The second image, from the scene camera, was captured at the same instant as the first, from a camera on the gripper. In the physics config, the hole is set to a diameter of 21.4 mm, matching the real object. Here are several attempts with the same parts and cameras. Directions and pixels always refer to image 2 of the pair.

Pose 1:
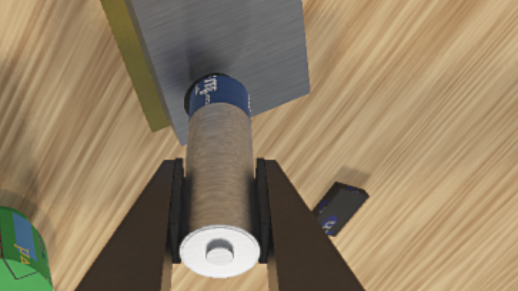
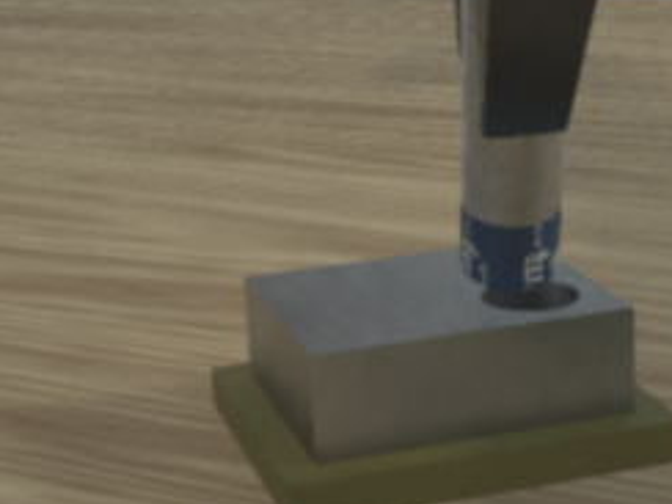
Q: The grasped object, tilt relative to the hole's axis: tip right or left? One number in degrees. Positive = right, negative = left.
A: -3
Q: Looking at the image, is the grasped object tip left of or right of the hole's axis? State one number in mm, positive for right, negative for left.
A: -4.1
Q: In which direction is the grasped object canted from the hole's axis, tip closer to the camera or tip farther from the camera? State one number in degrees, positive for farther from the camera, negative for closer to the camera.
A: 21

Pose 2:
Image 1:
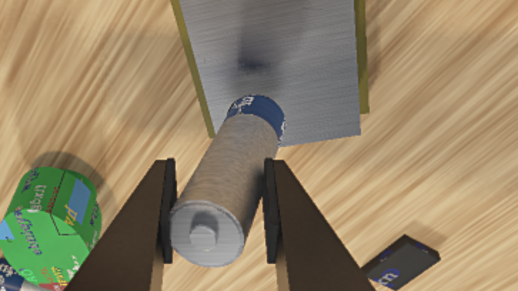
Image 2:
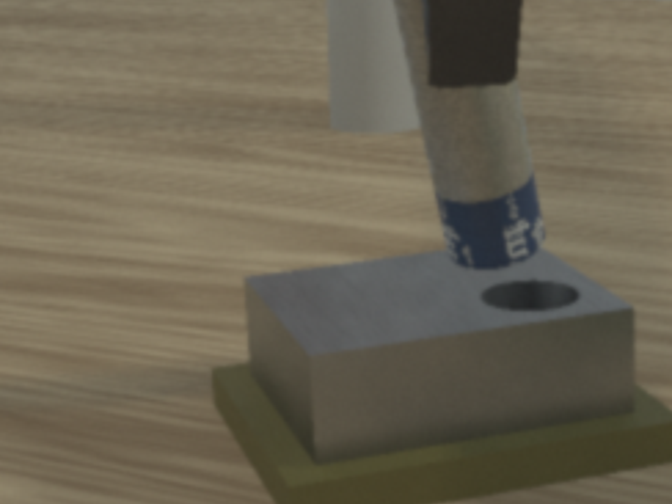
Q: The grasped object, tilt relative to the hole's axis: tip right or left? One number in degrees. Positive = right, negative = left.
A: 8
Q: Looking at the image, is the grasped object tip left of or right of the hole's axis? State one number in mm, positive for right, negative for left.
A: -6.8
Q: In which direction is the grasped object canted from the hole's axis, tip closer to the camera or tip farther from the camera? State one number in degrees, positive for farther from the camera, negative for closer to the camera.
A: 15
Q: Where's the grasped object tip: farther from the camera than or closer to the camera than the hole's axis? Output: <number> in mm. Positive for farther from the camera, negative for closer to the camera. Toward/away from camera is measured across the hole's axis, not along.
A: -0.8

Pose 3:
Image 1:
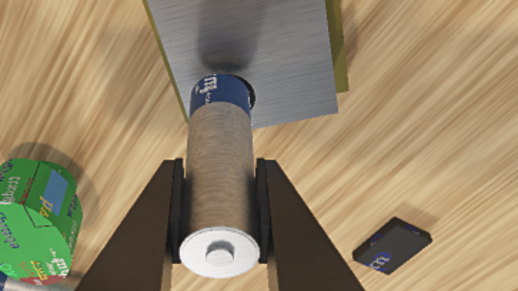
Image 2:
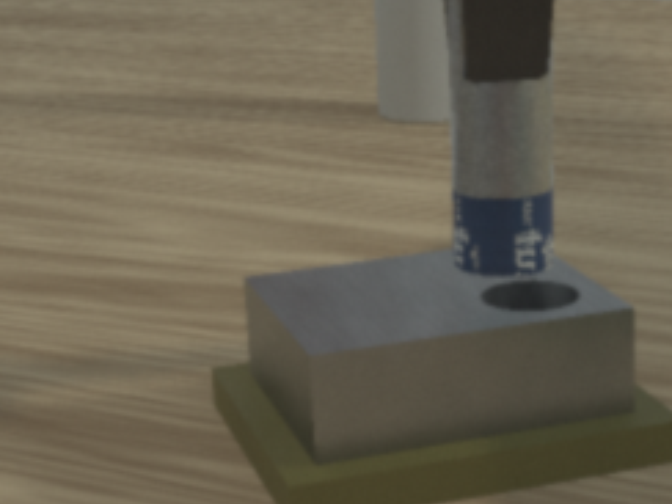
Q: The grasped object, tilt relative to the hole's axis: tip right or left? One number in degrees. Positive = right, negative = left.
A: -1
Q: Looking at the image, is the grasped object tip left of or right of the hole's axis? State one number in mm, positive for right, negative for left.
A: -5.3
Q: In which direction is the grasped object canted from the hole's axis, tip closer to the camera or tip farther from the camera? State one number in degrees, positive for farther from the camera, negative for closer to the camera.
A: 0
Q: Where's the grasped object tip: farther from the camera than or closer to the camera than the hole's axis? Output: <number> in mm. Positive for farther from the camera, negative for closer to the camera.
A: -3.2

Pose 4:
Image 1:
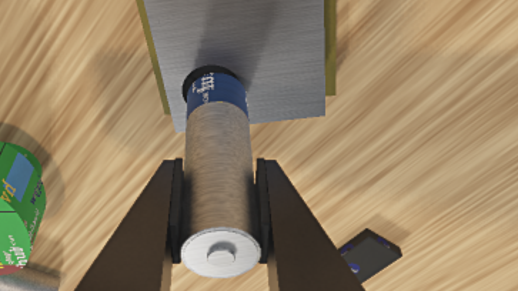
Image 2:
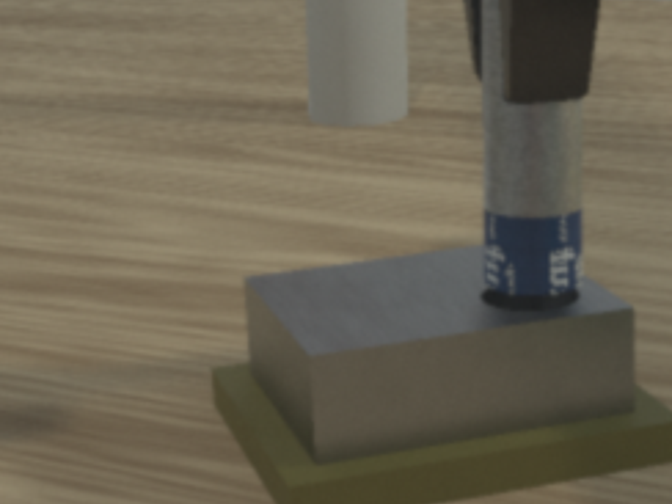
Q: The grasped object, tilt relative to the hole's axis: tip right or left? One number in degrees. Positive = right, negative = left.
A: -1
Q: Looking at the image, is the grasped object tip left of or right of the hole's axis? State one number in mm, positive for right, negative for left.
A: 0.7
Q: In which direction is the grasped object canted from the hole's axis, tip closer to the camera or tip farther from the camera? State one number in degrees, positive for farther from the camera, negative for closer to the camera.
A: -1
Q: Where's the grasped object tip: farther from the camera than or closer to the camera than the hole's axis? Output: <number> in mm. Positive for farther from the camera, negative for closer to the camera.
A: 2.0

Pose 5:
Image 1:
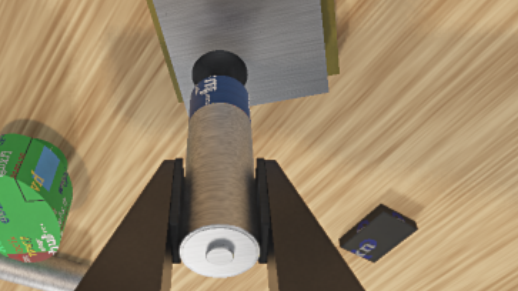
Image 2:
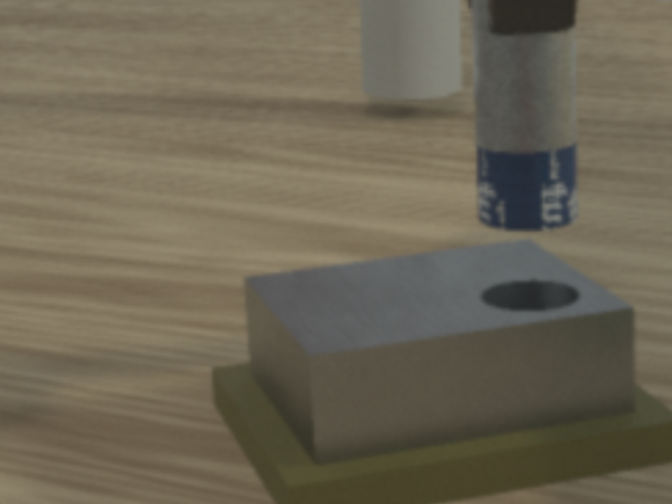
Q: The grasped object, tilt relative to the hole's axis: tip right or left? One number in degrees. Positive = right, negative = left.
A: 0
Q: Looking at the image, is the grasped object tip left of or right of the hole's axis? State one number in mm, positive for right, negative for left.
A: 0.0
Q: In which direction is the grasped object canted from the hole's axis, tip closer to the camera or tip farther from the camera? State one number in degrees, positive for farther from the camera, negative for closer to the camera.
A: 0
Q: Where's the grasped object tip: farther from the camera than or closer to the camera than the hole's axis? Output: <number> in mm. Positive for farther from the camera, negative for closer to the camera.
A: 0.0
